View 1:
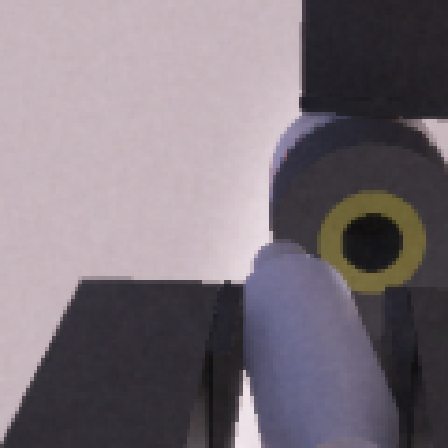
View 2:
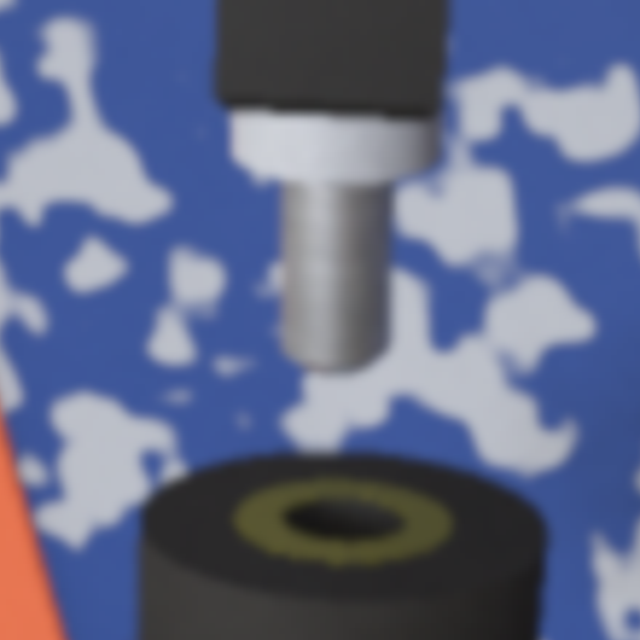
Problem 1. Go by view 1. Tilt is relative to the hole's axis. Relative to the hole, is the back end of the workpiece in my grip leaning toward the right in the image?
Yes

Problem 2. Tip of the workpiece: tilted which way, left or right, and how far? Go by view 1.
4.8° to the left

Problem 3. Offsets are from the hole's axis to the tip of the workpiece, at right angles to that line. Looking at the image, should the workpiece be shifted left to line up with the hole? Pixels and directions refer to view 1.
No

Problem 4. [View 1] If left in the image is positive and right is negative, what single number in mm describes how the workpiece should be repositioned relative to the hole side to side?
-8.8 mm

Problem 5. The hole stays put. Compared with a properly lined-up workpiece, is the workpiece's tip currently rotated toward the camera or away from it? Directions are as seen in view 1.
The tip is rotated 2.4° toward the camera.
